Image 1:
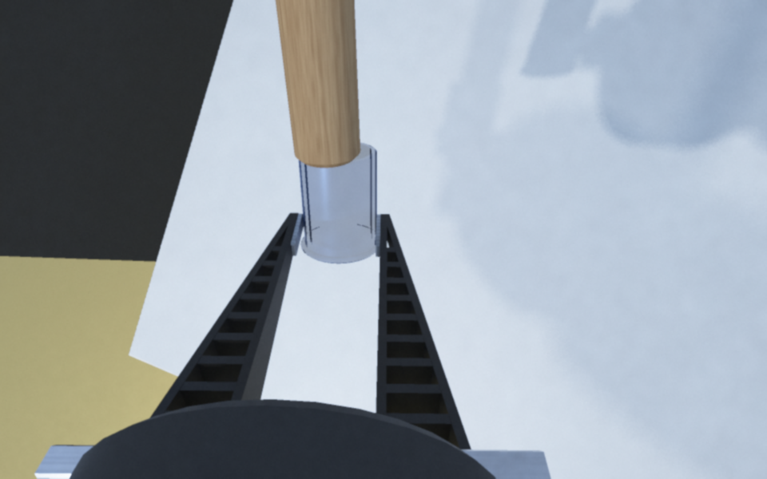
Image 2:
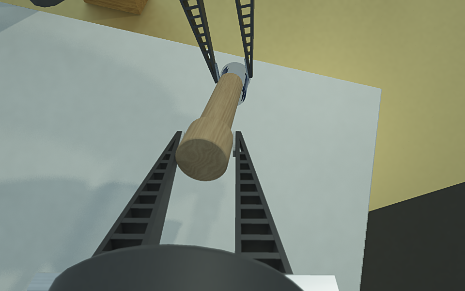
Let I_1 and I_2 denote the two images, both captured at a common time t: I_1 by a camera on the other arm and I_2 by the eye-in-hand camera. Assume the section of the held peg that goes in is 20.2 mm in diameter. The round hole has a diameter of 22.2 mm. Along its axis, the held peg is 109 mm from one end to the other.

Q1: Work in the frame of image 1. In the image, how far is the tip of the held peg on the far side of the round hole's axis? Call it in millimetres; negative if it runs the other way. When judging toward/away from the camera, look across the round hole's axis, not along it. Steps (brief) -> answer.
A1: Image 1: leading end at (328, 156), round hole at (337, 151)
Image 2: leading end at (230, 84), round hole at (230, 93)
Let g be the gap along the axis, d the offset away from image 1's camera, and s the offset to the right in image 1
s ≈ -3.1 mm
In image 1 it looks -1.7 mm out along the axis: 0.96 g + 0.29 d = -1.7
In image 2 it looks -7.5 mm out along the axis: 0.48 g + 0.73 d + 0.49 s = -7.5
Solving: g = 0.9 mm, d = -8.8 mm
Answer: -8.8

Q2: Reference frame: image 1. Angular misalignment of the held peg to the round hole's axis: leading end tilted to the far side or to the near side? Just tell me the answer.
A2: Far side
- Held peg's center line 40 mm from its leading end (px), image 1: (316, 13)
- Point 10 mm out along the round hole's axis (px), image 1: (336, 120)
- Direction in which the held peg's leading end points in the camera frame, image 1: [0.01, 0.84, 0.55]
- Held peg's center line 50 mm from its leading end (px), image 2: (220, 110)
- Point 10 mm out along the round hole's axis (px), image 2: (229, 99)
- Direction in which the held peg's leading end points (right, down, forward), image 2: [0.13, -0.53, 0.84]
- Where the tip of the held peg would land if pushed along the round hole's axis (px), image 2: (230, 83)
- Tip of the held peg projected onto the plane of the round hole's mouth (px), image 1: (328, 159)

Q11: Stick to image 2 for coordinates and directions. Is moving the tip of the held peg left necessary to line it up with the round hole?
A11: No

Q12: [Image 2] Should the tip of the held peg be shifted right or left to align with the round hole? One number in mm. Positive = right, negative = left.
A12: 2.4
